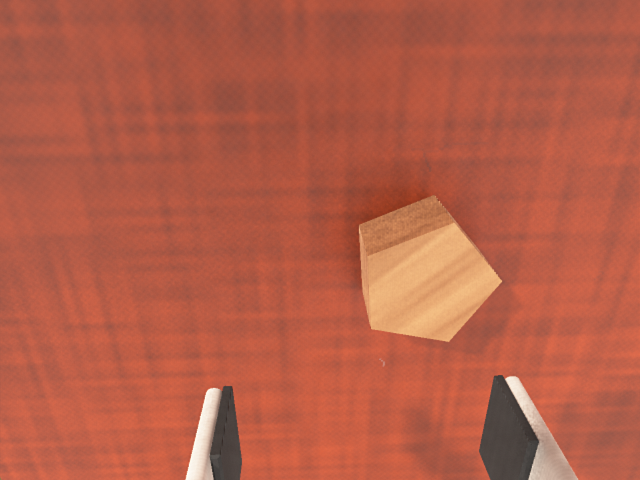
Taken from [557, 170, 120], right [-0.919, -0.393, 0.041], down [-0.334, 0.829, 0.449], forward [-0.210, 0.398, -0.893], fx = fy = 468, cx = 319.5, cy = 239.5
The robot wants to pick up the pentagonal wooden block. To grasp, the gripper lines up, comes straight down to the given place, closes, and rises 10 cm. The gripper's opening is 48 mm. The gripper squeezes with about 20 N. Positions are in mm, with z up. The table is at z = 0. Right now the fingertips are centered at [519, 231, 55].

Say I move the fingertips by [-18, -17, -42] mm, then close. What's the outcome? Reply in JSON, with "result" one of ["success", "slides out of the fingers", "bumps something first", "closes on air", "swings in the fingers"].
{"result": "success"}

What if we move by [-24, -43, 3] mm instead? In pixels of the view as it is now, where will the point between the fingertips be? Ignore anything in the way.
[612, 292]
